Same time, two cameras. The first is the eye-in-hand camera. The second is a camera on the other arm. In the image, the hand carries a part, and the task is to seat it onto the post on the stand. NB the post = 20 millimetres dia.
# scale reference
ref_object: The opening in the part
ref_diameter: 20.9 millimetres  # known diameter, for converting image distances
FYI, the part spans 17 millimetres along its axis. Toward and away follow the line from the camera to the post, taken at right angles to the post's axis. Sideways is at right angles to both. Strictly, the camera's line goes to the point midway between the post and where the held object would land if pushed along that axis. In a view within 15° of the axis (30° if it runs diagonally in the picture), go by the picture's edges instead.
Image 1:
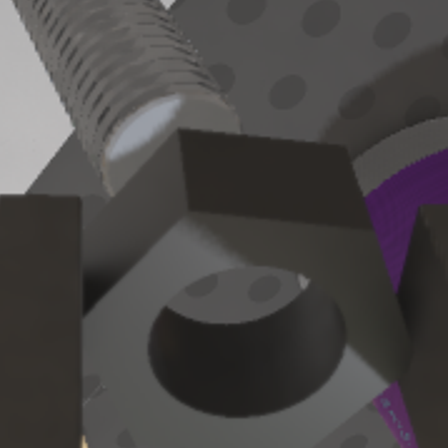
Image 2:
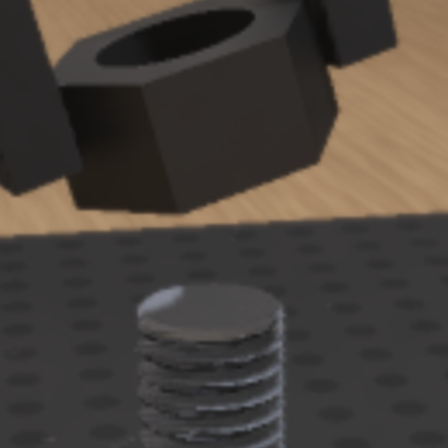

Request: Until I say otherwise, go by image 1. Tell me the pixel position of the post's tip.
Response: (175, 160)
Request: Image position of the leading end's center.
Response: (230, 254)
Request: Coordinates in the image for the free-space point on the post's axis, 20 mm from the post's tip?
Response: (229, 252)
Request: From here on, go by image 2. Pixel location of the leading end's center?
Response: (211, 160)
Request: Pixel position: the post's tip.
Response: (210, 305)
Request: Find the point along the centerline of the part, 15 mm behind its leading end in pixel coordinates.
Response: (179, 52)
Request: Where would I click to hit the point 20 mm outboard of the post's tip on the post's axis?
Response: (209, 159)
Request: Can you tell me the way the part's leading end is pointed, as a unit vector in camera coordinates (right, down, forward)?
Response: [0.24, 0.92, 0.32]
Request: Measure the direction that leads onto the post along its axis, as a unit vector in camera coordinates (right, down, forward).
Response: [-0.01, 0.97, 0.25]
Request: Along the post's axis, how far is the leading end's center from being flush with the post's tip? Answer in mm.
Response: 19.9 mm
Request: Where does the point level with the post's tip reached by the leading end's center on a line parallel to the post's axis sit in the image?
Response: (213, 306)
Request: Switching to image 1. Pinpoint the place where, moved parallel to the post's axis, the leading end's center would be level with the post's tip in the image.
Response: (176, 162)
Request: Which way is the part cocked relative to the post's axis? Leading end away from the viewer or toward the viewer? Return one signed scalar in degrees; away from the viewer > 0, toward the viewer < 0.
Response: 10
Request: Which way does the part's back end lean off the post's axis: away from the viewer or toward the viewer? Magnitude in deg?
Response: toward, 10 degrees
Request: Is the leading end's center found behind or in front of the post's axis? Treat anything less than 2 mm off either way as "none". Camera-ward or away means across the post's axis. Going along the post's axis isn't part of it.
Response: none
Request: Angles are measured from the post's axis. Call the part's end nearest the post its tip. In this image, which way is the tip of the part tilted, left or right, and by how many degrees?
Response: Right, 12 degrees
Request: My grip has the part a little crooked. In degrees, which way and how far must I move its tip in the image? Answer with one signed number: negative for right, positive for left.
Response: 12°
